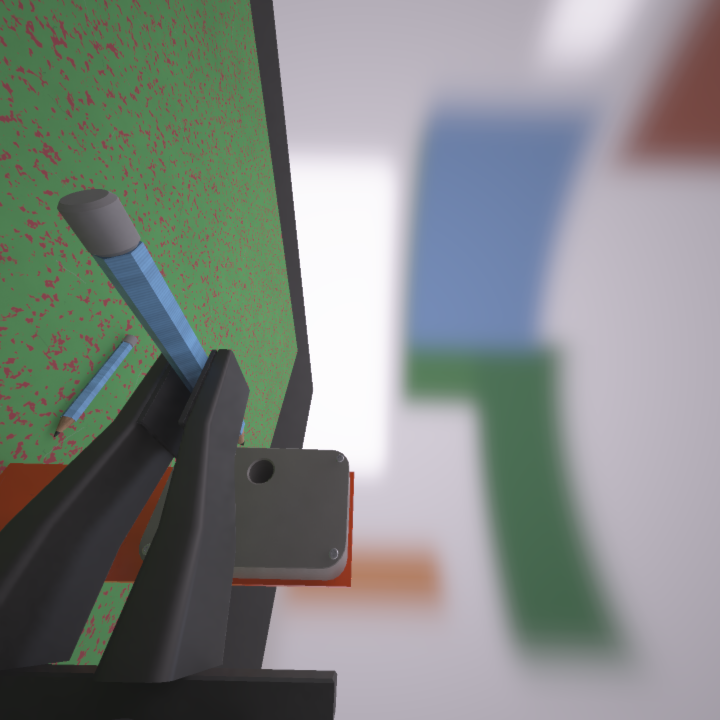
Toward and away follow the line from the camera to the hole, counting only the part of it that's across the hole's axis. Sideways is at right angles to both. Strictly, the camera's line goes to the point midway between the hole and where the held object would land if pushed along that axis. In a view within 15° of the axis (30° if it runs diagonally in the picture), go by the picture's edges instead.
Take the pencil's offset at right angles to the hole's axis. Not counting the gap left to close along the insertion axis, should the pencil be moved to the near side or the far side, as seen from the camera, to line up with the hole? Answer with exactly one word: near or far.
near
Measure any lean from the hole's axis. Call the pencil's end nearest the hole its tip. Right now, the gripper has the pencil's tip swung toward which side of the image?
Right
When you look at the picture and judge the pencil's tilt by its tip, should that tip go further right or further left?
The tip should go further left.
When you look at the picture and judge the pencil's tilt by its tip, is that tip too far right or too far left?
The tip is too far right.
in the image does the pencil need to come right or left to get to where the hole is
right
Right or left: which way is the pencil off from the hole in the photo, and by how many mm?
Left, 1.3 mm
